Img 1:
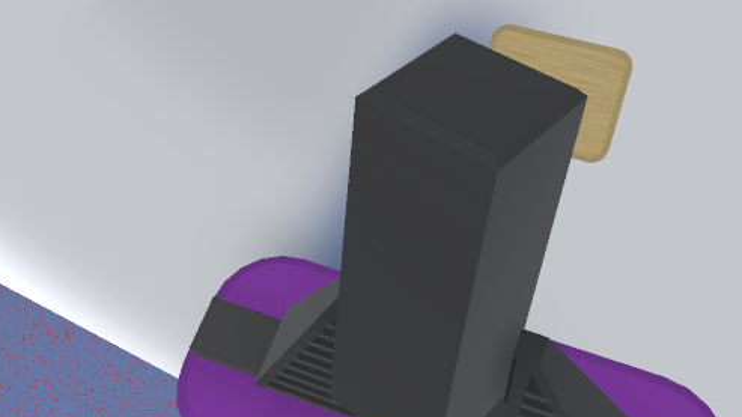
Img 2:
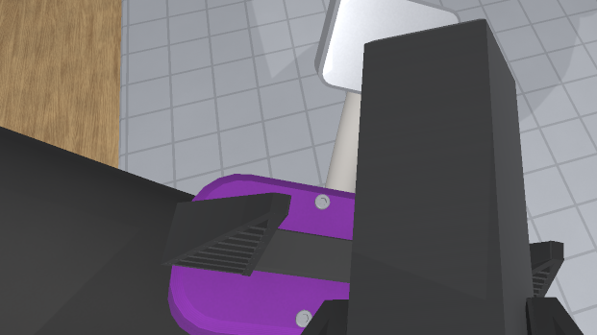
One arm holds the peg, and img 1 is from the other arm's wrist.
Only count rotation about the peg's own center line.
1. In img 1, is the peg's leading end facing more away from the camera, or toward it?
Toward
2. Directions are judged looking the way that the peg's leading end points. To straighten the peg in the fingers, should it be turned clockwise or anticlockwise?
Clockwise
